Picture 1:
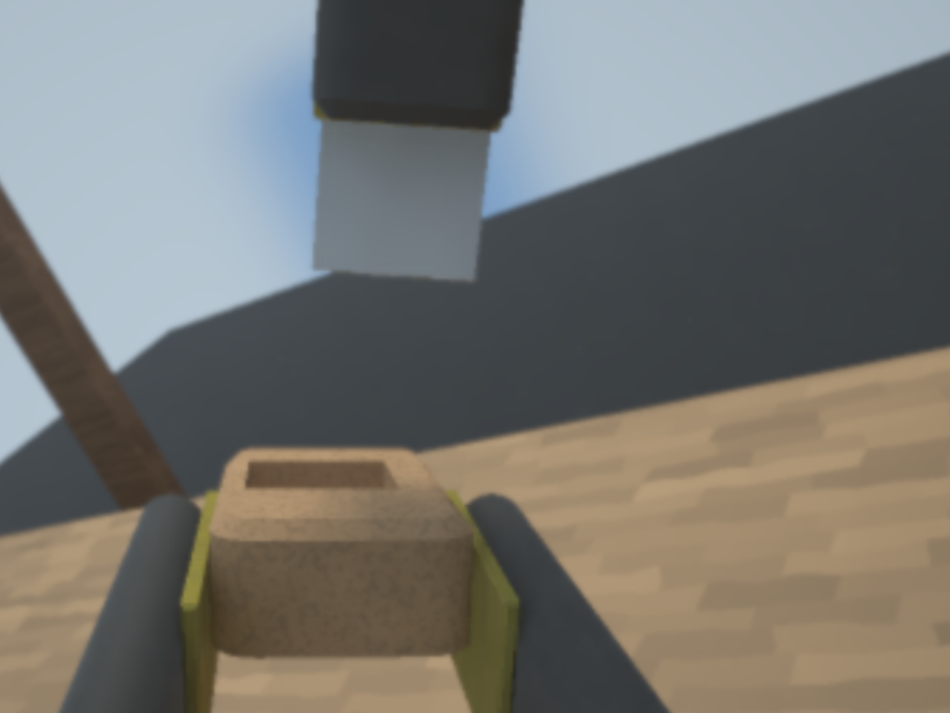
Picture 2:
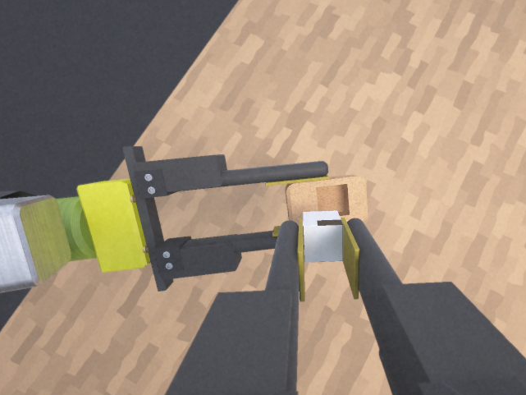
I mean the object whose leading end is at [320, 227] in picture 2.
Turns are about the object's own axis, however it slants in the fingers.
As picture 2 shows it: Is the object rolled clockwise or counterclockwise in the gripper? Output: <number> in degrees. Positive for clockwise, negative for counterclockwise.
0

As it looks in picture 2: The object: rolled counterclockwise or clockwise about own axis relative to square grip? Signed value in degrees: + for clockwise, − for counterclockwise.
0
